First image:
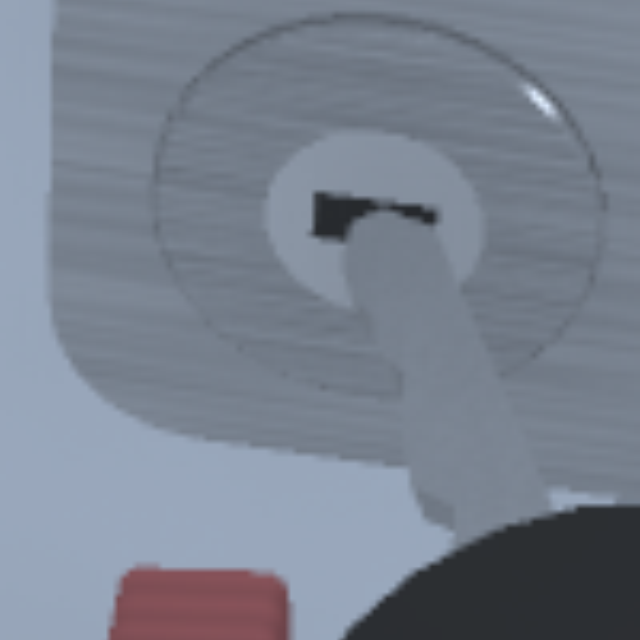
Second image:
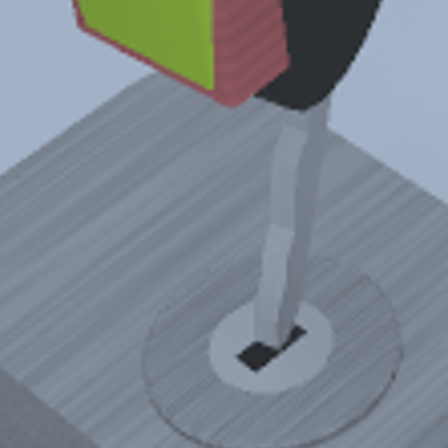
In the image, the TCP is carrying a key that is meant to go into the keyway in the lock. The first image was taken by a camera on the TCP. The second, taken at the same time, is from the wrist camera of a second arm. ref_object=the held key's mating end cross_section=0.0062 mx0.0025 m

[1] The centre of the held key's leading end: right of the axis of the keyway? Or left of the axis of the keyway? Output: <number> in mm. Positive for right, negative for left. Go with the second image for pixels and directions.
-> 0.2
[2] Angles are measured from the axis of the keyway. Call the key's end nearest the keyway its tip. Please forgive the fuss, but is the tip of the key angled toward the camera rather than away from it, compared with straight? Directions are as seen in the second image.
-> Yes
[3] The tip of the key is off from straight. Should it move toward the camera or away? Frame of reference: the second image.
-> away
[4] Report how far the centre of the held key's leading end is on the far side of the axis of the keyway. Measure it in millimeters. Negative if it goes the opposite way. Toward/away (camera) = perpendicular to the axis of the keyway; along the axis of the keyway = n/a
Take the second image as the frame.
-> -0.1
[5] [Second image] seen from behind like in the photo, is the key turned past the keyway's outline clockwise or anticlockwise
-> anticlockwise
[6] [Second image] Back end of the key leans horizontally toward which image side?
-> Right
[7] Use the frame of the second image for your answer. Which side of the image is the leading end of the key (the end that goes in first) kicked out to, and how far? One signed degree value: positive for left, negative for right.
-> 17°
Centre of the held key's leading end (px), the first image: [374, 231]
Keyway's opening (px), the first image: [374, 222]
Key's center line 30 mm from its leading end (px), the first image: [520, 597]
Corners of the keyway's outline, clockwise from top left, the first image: [315, 191], [438, 208], [433, 254], [311, 237]
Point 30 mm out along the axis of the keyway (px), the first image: [292, 585]
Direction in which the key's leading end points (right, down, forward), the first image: [-0.30, -0.55, 0.78]
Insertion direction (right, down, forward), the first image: [0.06, -0.54, 0.84]
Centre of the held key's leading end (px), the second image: [271, 340]
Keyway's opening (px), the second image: [271, 344]
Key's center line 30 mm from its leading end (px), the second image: [311, 62]
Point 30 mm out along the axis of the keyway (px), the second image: [219, 115]
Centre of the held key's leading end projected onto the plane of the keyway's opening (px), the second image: [272, 345]
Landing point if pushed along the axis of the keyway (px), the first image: [376, 225]
